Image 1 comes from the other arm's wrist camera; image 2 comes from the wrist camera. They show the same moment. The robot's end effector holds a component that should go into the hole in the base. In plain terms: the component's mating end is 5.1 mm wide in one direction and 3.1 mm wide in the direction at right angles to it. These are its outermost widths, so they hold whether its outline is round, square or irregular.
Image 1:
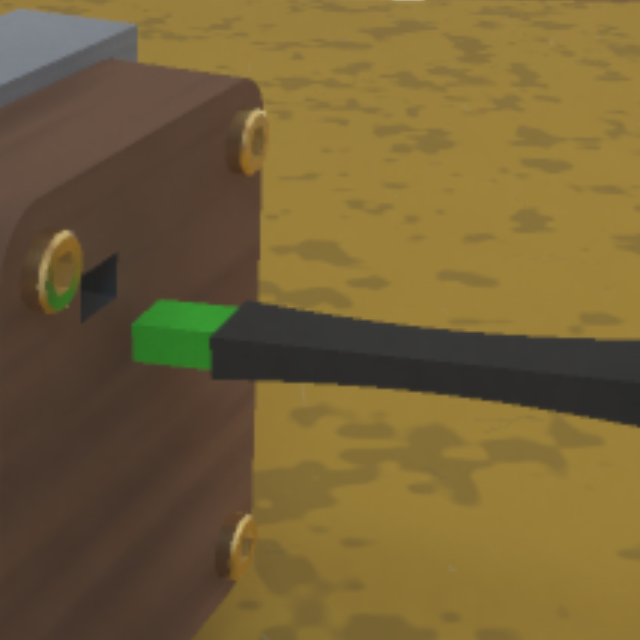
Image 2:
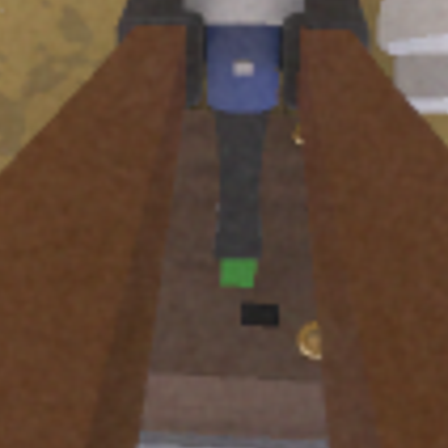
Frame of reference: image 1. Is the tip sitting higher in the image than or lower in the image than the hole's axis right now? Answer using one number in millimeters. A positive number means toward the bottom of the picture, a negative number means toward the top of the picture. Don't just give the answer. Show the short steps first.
Tip at [145, 329], hole at [99, 287]
Gap along the axis ≈ 2.2 mm
Pushed straight in, it lands at [121, 324]
Its miss has a component of 32.5 px toward the bottom of the picture
Scale that way ≈ 13.17 px/mm
Offset = 32.5 / 13.17 = 2.5 mm
Answer: +2.5

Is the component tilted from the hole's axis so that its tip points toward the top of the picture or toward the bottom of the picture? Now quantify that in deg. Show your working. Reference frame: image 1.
Tip at [145, 329]
30 mm back along its center line: [521, 369]
If it were straight, that would be at [516, 405]
The difference has a component of 36.0 px toward the top of the picture
At about 14.13 px/mm, that's 36.0 / 14.13 = 2.5 mm
Its tail end leans asin(2.5 / 30) = 5° that way, so its tip points toward the bottom of the picture
Answer: down, 5°

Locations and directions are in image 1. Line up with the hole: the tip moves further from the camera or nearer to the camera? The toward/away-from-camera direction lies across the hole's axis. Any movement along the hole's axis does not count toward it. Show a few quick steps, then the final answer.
Image 1: tip at [145, 329], hole at [99, 287]
Image 2: tip at [237, 277], hole at [260, 314]
Let g be the gap along the axis, d the offset away from image 1's camera, and s the offset downward in image 1
s ≈ 2.5 mm
In image 1 it looks 4.3 mm out along the axis: 0.9 g + 0.44 d = 4.3
In image 2 it looks -4.1 mm across the axis (right is positive): -0.94 d + 0.35 s = -4.1
Solving: g = 2.2 mm, d = 5.3 mm
Answer: nearer

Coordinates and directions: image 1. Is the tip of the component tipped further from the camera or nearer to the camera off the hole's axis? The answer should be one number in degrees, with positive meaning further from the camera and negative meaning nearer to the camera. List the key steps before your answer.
Tip at [145, 329]
30 mm back along its center line: [521, 369]
If it were straight, that would be at [516, 405]
The difference has a component of 0.5 px further from the camera
At about 2.91 px/mm, that's 0.5 / 2.91 = 0.2 mm
Its tail end leans asin(0.2 / 30) = 0° that way
Answer: 0

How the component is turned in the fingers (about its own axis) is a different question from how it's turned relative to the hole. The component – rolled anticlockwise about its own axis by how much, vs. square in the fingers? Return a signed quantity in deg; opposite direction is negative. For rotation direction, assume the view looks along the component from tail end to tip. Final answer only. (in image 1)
0

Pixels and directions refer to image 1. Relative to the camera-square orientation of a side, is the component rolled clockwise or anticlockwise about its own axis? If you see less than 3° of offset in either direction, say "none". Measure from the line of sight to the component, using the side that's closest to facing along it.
anticlockwise
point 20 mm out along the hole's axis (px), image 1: [343, 335]
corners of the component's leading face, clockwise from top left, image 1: [130, 324], [158, 299], [160, 335], [133, 361]
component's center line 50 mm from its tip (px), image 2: [243, 46]
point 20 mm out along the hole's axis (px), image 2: [269, 224]
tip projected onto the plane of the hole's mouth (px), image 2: [236, 286]

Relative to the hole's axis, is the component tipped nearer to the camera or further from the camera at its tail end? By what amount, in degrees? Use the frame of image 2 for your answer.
nearer, 4°
